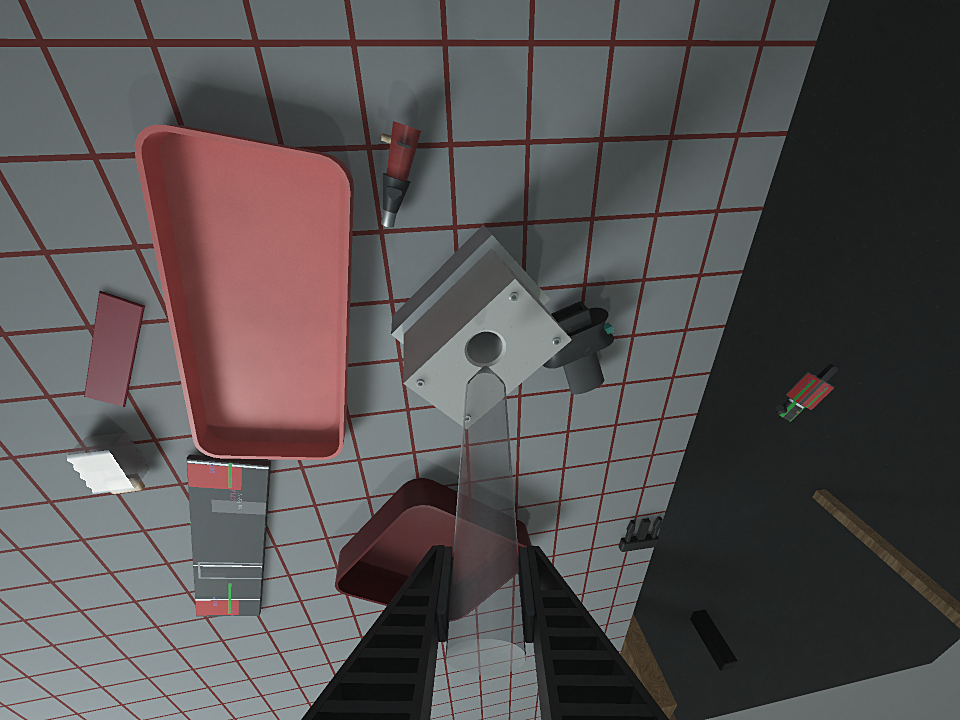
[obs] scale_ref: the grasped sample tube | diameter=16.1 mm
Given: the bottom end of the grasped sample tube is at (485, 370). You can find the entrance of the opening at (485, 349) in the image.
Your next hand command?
Swing the grasped sample tube's rear end 10.3° right, pivoting on its tip. Shift the grasped sample tube 3.1 mm right and 1.4 mm closer to the camera. Then slide it straight in.
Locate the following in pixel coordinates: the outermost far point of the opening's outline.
(490, 363)
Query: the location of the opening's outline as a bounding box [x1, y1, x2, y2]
[467, 332, 503, 365]
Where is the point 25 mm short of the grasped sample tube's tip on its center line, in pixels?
(485, 406)
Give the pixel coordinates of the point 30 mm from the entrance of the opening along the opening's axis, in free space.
(499, 385)
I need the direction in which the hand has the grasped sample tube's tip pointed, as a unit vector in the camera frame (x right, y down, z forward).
[0.01, -0.52, 0.85]
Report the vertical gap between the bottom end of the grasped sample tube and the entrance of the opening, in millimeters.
14.3
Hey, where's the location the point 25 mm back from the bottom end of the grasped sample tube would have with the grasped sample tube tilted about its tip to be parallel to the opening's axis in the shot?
(497, 404)
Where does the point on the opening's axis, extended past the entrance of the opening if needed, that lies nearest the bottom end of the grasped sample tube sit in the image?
(491, 365)
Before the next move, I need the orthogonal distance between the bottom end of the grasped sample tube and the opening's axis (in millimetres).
3.4
